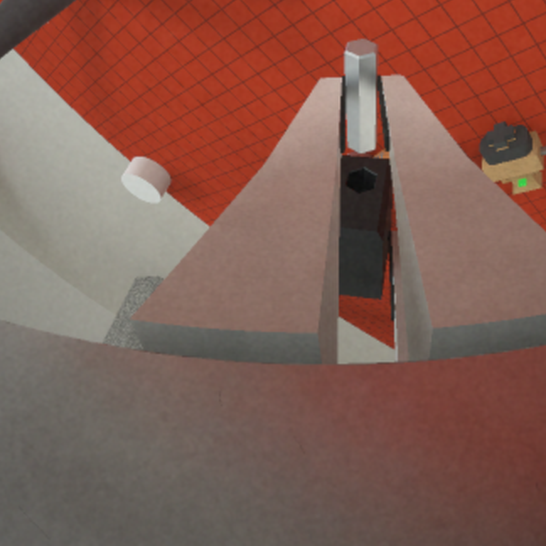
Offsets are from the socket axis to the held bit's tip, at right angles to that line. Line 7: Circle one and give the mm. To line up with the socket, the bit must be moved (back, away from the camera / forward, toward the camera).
Forward, toward the camera, 5.6 mm

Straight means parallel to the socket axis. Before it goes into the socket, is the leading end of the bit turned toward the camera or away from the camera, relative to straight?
toward

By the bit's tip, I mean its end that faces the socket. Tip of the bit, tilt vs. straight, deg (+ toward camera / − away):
3°

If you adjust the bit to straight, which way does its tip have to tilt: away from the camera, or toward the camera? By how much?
Away from the camera, 3 degrees
